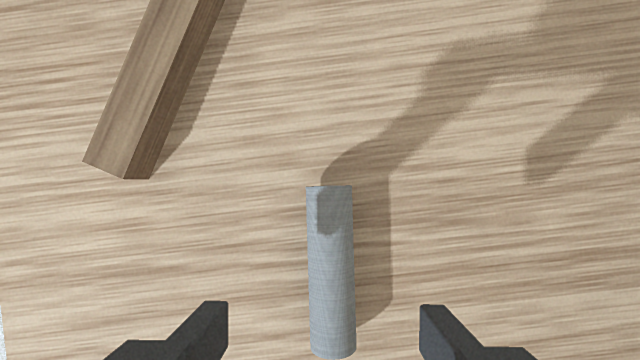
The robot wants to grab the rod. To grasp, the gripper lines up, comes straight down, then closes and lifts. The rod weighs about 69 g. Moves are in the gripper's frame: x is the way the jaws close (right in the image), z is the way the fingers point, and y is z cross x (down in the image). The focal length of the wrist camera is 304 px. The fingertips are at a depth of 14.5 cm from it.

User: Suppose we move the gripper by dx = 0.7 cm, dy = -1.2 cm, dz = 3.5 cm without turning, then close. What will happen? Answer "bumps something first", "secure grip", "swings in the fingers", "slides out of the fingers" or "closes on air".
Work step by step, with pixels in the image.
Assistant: Open fingertips: (259, 275) and (412, 278)
Their height above the table: 3.6 cm
Way in: clear.
Between the pads: nothing. They close 0.6 cm short of it.
Answer: closes on air

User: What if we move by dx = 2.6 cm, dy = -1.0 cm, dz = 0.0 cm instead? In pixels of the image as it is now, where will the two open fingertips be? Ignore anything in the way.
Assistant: (282, 302) and (472, 306)

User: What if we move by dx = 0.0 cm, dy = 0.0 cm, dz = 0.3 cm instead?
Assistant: (231, 321) and (416, 324)
